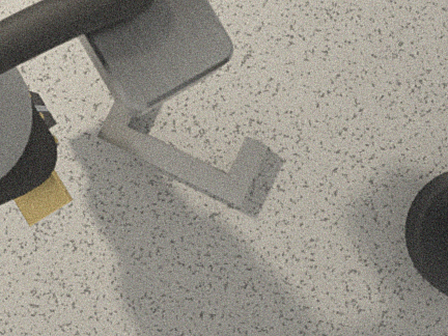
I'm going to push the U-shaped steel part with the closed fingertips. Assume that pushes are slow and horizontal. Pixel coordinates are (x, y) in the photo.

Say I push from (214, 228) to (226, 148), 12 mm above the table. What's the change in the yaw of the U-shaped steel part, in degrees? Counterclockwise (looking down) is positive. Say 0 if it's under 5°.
34
